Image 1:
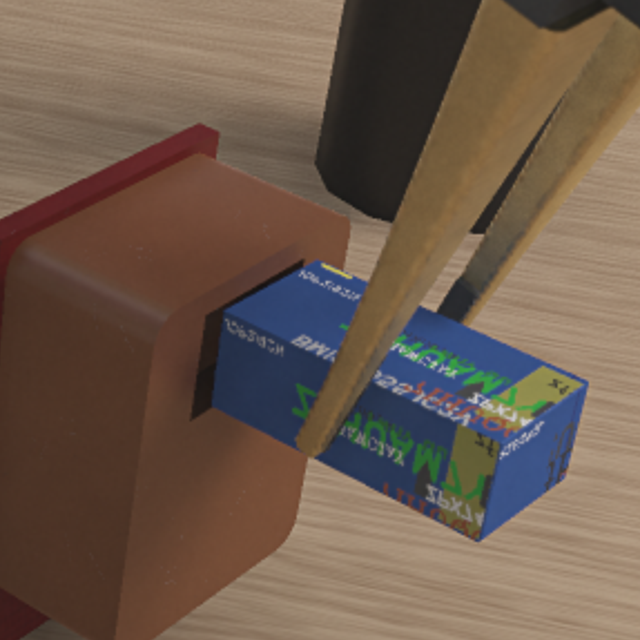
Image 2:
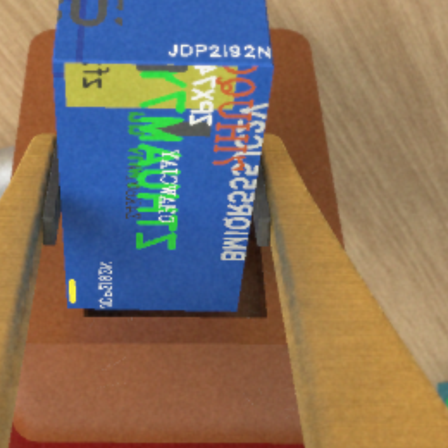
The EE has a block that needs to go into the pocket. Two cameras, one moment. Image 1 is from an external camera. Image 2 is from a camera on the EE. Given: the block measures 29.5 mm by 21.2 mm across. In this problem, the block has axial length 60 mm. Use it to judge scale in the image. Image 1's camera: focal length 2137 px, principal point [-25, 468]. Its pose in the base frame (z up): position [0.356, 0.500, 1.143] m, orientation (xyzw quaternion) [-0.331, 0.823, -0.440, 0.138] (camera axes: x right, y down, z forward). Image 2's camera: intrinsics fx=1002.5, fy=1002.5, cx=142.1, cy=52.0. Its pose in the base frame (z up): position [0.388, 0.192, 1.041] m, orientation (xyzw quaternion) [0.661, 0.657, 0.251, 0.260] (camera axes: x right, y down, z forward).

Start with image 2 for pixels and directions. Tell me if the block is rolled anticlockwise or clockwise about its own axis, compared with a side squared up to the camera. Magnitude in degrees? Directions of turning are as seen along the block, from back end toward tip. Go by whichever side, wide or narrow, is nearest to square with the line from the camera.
anticlockwise, 2°
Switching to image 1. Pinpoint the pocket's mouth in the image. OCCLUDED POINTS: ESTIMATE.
[247, 339]
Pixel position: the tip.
[263, 331]
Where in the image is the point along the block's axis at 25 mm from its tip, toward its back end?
[370, 383]
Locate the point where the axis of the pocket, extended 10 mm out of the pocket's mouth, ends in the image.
[290, 359]
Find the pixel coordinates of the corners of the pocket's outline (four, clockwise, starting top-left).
[205, 315], [304, 257], [286, 361], [189, 421]
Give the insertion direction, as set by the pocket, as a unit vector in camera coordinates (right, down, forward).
[-0.74, -0.42, 0.52]
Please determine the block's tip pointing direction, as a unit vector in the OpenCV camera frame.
[-0.73, -0.42, 0.55]
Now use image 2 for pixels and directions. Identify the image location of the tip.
[152, 260]
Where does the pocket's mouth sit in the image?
[174, 261]
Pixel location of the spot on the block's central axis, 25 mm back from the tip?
[156, 172]
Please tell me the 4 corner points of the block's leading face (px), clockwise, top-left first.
[74, 211], [230, 214], [236, 312], [67, 309]
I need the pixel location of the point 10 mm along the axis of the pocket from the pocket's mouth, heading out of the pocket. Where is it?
[175, 227]
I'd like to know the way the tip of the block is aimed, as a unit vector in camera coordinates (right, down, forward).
[-0.02, 0.72, 0.69]
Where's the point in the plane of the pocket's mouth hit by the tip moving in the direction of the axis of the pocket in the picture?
[152, 262]
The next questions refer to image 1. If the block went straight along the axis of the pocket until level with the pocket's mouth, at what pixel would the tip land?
[260, 330]
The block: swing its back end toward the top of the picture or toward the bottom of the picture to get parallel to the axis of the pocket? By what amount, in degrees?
0°
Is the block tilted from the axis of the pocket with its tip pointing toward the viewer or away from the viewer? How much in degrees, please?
away, 2°
